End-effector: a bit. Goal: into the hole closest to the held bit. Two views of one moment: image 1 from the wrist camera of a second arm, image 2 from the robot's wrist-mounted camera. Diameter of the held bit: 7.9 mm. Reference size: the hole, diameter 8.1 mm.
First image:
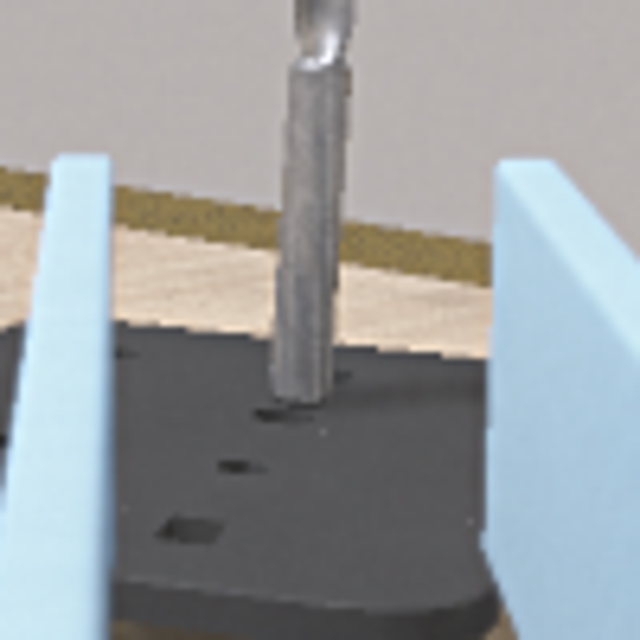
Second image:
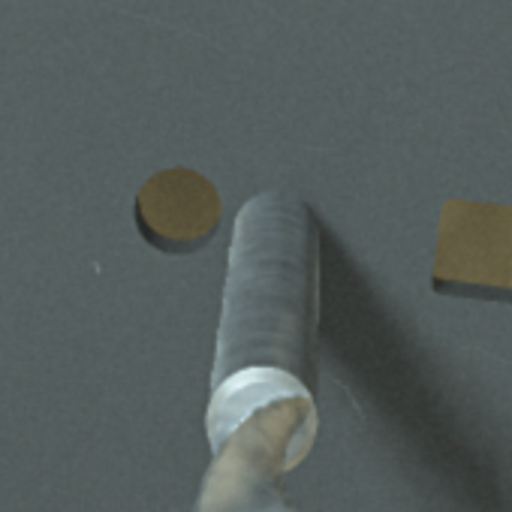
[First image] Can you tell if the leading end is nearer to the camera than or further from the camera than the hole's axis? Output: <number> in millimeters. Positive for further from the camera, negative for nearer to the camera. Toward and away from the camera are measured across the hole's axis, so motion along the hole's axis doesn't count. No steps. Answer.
9.1

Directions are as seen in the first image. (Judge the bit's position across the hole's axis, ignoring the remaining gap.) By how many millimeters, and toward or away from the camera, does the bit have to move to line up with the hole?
9.1 mm toward the camera.

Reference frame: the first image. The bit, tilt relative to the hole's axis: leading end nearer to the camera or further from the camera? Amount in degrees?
0°
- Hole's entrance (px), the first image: [283, 416]
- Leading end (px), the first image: [299, 401]
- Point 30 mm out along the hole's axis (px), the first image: [299, 177]
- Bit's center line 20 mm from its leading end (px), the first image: [309, 246]
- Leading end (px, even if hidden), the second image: [276, 230]
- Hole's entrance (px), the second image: [178, 211]
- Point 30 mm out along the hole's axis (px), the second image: [147, 330]
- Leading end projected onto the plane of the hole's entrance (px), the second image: [276, 229]
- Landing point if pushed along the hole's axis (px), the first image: [299, 402]

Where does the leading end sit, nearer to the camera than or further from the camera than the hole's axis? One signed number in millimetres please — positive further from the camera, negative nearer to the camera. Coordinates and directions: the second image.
0.1

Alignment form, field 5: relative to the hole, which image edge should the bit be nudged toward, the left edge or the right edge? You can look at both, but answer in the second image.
Left edge

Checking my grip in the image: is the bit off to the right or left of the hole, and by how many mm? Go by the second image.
Right, 9.3 mm
